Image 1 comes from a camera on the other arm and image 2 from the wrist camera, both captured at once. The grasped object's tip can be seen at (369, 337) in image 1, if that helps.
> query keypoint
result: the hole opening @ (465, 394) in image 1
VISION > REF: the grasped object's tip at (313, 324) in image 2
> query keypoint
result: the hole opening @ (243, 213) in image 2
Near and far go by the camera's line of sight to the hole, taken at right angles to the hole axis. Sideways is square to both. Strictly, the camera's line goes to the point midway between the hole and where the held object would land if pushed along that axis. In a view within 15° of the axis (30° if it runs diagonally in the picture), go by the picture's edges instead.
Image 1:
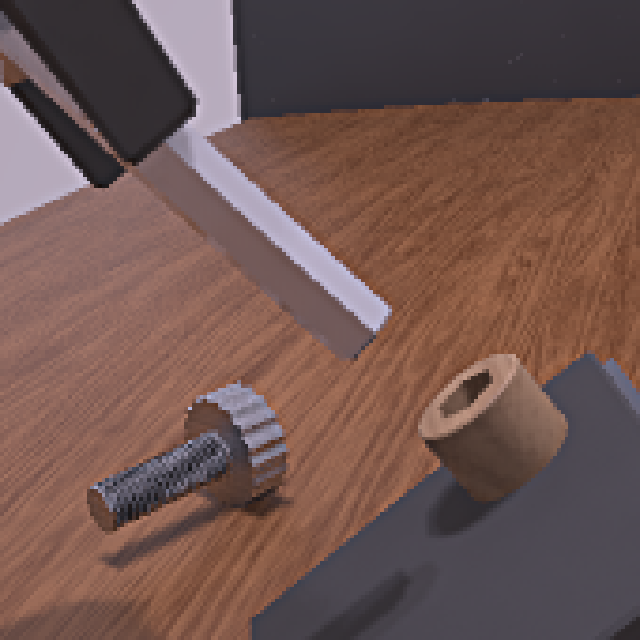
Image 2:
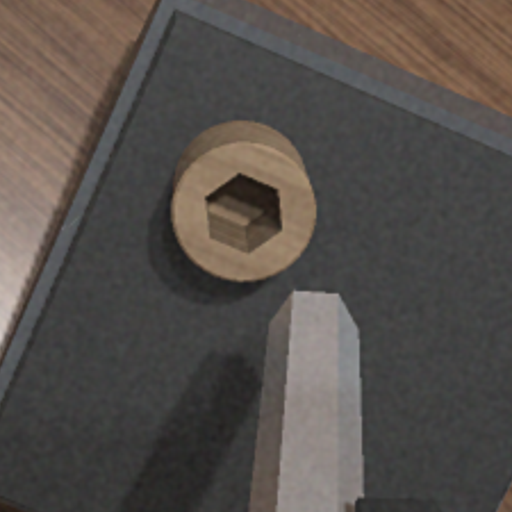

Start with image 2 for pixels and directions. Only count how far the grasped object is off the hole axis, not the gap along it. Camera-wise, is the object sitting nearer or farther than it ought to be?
farther
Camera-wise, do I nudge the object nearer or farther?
nearer
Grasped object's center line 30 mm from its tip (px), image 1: (197, 183)
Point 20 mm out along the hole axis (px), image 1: (377, 287)
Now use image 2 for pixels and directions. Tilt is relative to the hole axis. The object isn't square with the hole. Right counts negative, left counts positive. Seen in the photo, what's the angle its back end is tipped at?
8°
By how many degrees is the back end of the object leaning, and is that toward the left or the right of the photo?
8°, toward the left.
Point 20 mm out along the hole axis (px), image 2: (250, 267)
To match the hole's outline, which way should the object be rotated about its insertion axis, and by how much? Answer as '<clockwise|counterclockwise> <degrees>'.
clockwise 22
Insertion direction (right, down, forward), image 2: [0.01, -0.17, 0.99]
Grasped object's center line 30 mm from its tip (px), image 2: (307, 494)
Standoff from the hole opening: 17.6 mm
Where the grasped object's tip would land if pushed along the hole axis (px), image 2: (300, 270)
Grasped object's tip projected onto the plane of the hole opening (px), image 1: (451, 434)
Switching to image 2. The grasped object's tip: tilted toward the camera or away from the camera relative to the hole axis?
Toward
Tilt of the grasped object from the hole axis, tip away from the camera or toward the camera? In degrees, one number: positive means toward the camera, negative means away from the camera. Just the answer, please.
6
